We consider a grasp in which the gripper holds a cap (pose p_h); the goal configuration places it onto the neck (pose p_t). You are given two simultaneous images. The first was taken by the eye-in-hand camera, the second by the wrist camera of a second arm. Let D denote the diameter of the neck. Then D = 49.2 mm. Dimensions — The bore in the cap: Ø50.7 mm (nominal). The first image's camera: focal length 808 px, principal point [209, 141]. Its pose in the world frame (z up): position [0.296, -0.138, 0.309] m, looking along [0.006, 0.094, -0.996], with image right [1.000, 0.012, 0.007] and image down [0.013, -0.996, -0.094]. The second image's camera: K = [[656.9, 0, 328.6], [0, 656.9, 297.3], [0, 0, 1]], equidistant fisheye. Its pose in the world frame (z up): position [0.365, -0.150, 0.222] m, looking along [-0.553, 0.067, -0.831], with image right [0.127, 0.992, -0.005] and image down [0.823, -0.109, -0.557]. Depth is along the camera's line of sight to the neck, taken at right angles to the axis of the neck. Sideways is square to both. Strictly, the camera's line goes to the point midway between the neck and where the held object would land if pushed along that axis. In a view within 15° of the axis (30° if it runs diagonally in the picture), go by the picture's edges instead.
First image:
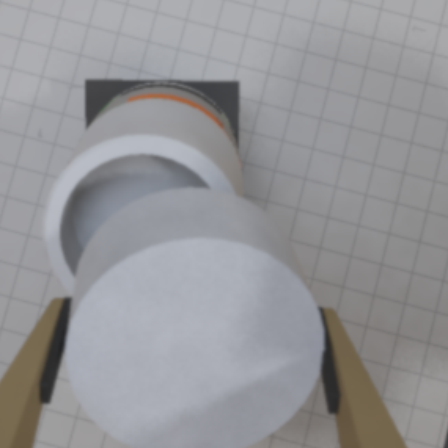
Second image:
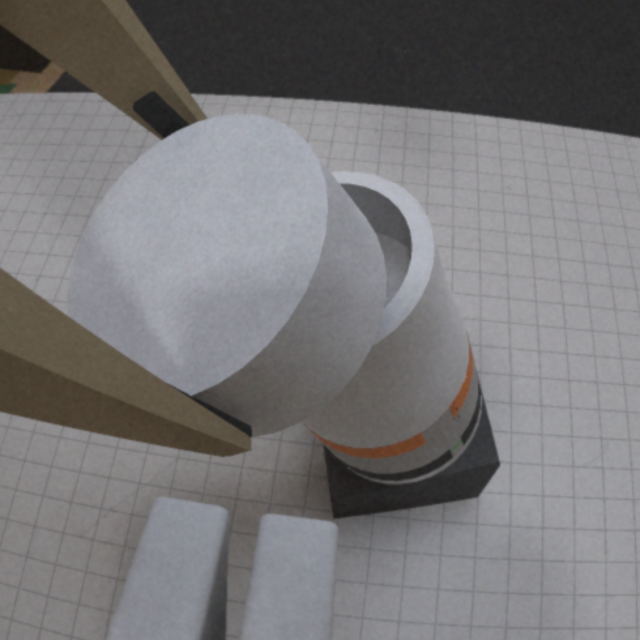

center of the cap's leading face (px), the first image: [188, 290]
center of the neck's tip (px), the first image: [143, 234]
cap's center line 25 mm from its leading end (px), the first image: [196, 352]
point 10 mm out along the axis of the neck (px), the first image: [139, 248]
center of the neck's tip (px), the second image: [317, 257]
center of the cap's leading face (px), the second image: [258, 303]
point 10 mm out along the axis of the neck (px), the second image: [302, 229]
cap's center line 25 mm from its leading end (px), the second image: [184, 247]
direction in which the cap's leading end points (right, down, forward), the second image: [0.42, 0.39, 0.82]
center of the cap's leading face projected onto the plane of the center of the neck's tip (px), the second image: [269, 317]
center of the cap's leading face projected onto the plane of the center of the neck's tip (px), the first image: [189, 281]

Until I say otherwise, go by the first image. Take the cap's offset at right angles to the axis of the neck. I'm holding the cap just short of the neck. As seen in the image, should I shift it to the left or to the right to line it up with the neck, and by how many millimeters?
To the left, 13 mm

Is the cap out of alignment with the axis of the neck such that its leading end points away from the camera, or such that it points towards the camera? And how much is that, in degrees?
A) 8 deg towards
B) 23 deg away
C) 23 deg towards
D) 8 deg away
A

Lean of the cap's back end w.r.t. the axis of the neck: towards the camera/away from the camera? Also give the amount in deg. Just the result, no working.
away, 8 deg

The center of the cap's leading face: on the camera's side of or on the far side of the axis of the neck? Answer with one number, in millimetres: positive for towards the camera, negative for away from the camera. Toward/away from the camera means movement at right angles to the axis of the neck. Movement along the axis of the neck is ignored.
-10

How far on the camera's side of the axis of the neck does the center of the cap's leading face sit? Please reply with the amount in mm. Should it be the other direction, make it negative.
-10

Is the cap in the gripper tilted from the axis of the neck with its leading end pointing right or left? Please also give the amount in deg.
left, 6 deg

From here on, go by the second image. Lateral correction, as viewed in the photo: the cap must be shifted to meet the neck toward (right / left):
Right

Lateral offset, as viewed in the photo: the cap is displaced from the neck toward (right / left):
Left
